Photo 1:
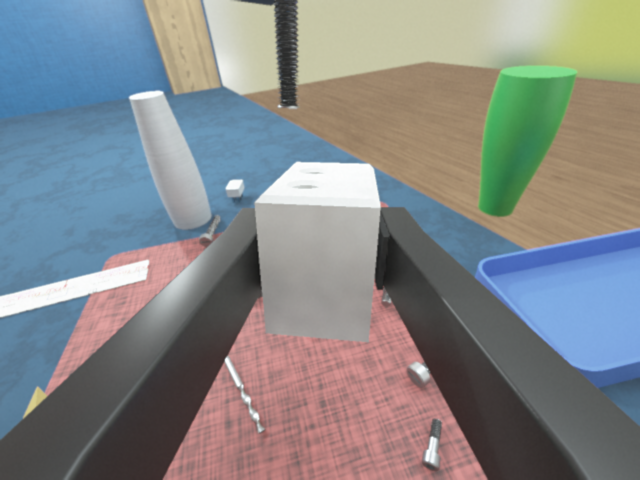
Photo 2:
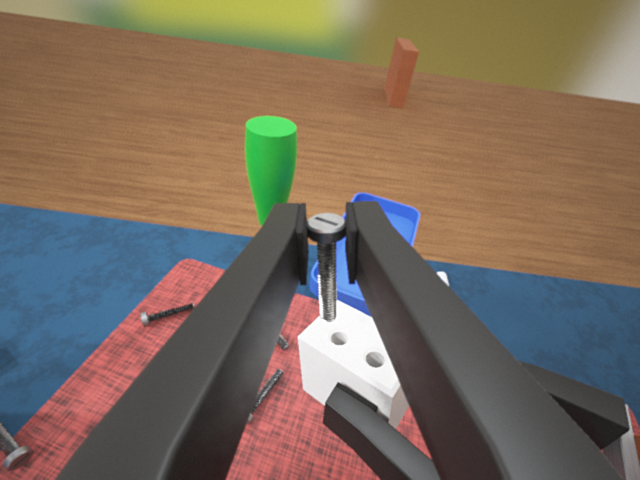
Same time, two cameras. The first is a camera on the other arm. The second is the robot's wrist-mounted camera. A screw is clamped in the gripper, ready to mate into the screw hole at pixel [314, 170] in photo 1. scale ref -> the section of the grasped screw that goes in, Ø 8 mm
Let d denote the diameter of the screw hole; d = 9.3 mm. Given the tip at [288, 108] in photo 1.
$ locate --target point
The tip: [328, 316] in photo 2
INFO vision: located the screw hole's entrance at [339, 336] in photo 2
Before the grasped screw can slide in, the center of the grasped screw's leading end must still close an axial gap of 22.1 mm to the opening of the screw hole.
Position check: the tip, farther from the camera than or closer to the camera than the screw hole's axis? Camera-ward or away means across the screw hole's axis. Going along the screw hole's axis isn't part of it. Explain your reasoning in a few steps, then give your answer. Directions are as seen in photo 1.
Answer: Photo 1: tip at [288, 108], screw hole at [314, 170]
Photo 2: tip at [328, 316], screw hole at [339, 336]
Let g be the gap along the axis, d the offset away from photo 1's camera, and s the offset to the right in photo 1
s ≈ -9.0 mm
In photo 1 it looks 21.8 mm out along the axis: 0.98 g + 0.2 d + 0.01 s = 21.8
In photo 2 it looks -5.0 mm across the axis (right is positive): -0.9 d + 0.43 s = -5.0
Solving: g = 22.1 mm, d = 1.3 mm
Answer: farther
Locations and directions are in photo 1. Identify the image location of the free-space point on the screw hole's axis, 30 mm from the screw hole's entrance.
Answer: [314, 83]
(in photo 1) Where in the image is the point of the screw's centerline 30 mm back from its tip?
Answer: [285, 4]
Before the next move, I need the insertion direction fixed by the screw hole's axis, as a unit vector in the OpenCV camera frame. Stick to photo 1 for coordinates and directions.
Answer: [0.00, 0.91, 0.41]
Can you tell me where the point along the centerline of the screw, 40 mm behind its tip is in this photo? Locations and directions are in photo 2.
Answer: [326, 243]
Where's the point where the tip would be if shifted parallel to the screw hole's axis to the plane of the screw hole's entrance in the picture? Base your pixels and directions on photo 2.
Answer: [329, 348]
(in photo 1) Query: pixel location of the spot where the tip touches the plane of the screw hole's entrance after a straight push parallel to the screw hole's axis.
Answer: [290, 170]
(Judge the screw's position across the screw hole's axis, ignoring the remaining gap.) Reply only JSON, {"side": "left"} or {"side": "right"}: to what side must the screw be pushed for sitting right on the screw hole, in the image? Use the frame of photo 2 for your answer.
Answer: {"side": "right"}
